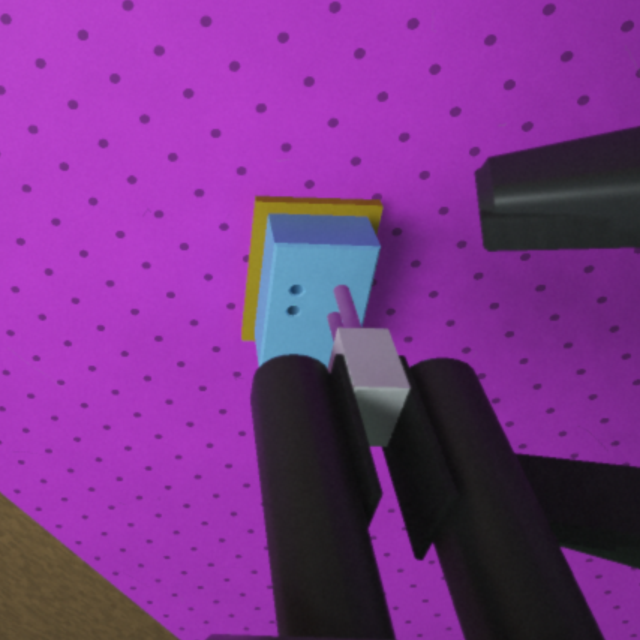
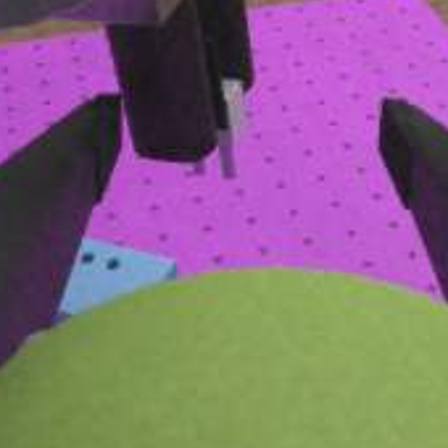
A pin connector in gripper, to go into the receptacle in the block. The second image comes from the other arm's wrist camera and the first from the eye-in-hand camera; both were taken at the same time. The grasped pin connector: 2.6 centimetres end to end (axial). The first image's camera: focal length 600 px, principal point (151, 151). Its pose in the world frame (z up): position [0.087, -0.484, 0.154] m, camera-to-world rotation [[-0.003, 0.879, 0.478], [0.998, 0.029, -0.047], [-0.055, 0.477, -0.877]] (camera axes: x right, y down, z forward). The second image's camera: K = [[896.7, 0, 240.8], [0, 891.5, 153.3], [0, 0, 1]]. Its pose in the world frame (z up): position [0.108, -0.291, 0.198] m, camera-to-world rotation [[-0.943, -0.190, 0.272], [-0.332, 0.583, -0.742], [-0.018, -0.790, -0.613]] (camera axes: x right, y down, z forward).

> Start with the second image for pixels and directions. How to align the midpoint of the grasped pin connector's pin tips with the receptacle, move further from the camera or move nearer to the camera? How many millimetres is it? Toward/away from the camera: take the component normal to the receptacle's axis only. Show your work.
The second image: leading end at (214, 173), receptacle at (99, 261)
The first image: leading end at (337, 303), receptacle at (295, 301)
Let g be the gap along the axis, d the offset away from the second image's camera, and s the offset to the right in the second image
s ≈ 32.4 mm
In the second image it looks 16.3 mm out along the axis: 0.72 g + 0.69 d - 0.06 s = 16.3
In the first image it looks 8.3 mm across the axis (right is positive): -0.98 d - 0.2 s = 8.3
Solving: g = 39.8 mm, d = -15.1 mm
Final answer: Further, 15.1 mm
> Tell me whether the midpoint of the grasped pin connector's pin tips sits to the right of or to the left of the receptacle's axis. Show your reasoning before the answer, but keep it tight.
Leading end at (214, 173), receptacle at (99, 261)
Gap along the axis ≈ 39.8 mm
Pushed straight in, it lands at (219, 285)
Its miss has a component of 116.8 px to the right
Scale that way ≈ 3.61 px/mm
Offset = 116.8 / 3.61 = 32.4 mm
Final answer: Right
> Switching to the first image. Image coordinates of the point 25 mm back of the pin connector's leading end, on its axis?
(371, 415)
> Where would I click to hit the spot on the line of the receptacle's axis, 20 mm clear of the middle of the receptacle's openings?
(307, 354)
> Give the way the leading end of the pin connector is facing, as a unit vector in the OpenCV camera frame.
[0.03, -0.56, 0.83]
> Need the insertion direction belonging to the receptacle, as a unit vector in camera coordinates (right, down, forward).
[0.05, -0.48, 0.88]
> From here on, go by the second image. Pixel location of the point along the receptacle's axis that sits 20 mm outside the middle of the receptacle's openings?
(91, 208)
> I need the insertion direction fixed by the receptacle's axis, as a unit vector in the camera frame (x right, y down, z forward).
[0.02, 0.79, 0.61]
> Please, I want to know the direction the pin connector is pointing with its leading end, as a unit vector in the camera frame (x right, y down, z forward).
[0.11, 0.79, 0.60]
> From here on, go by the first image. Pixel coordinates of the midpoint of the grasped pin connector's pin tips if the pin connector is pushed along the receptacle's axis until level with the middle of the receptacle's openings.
(305, 198)
